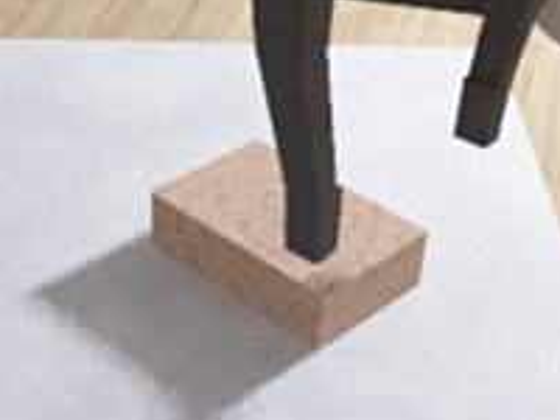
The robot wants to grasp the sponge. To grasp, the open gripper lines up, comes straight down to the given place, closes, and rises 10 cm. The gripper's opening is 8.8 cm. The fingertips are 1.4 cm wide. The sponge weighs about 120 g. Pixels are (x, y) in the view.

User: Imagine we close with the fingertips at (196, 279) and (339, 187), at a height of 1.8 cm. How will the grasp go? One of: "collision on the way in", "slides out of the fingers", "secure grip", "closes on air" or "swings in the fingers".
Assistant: secure grip
